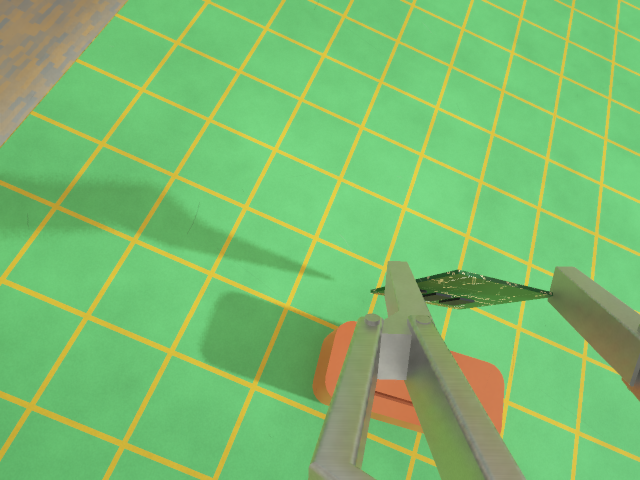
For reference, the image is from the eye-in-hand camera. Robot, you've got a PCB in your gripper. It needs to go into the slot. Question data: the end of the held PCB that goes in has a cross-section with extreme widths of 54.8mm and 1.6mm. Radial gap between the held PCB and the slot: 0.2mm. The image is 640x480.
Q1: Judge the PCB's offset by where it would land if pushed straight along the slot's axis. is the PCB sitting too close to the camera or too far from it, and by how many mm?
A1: too far from the camera, 23.2 mm

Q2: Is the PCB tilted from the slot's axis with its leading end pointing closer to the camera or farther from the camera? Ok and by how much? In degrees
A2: closer, 15 degrees

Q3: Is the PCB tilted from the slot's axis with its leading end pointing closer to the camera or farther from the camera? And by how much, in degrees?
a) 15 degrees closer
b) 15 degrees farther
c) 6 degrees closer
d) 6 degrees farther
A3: a

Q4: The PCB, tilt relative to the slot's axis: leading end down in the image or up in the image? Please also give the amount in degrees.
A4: up, 12 degrees

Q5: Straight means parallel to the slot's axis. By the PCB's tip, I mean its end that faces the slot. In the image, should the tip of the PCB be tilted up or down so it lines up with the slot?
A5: down

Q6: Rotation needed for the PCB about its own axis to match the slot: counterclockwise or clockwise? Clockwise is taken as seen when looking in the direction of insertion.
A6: clockwise
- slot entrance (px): (399, 400)
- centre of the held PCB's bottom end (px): (417, 300)
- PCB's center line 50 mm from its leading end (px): (506, 284)
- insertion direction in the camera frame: [-0.22, 0.38, 0.90]
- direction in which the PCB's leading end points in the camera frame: [-0.50, 0.24, 0.83]
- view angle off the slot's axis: 22 degrees
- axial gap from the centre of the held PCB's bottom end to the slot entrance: 10.0 mm
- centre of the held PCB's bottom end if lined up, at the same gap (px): (408, 399)
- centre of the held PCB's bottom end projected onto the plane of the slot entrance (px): (408, 305)
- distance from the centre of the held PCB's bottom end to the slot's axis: 45.0 mm
